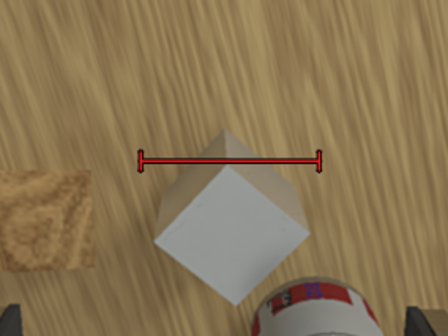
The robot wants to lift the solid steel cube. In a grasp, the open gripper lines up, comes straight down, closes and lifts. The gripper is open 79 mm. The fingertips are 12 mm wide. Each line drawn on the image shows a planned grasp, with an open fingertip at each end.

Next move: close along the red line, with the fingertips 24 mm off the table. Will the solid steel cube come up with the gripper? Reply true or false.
false
